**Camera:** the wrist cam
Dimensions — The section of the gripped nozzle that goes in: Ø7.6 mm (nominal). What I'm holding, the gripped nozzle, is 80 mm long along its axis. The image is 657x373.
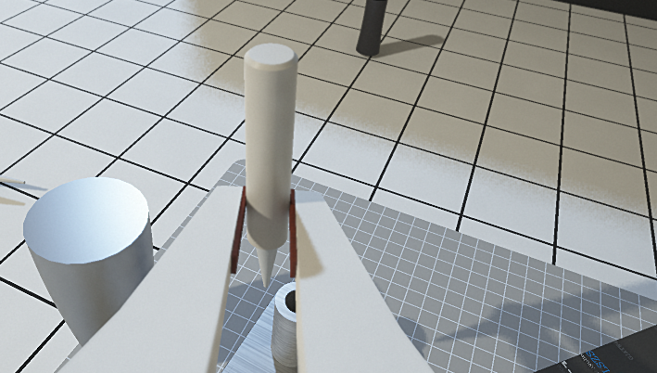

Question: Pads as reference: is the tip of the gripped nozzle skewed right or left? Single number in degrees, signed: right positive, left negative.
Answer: 2
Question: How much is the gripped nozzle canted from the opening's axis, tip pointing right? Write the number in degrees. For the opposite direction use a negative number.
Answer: 2
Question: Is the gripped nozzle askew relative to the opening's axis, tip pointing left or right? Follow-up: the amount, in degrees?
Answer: right, 2 degrees
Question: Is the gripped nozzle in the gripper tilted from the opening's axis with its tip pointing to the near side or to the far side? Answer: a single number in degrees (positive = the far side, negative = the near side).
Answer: -1
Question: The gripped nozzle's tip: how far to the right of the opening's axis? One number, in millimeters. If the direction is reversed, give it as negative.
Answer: -11.5
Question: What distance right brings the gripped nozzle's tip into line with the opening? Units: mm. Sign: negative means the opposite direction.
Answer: 11.5
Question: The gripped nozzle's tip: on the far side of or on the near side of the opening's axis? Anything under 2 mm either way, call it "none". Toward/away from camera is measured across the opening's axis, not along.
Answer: near side
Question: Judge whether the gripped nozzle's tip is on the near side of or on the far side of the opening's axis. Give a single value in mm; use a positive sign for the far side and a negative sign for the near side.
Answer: -9.6
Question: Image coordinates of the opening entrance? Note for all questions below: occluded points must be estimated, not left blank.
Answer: [299, 301]
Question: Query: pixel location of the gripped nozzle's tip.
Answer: [266, 285]
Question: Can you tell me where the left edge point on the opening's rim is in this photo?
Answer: [284, 299]
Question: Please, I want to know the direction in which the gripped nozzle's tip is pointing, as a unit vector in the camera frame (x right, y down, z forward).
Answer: [-0.01, 0.76, 0.65]
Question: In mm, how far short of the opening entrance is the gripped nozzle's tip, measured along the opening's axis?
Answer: 19.5 mm
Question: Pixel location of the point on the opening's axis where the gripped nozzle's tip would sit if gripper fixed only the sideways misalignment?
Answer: [304, 266]
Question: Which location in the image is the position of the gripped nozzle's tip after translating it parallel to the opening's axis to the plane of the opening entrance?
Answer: [263, 320]
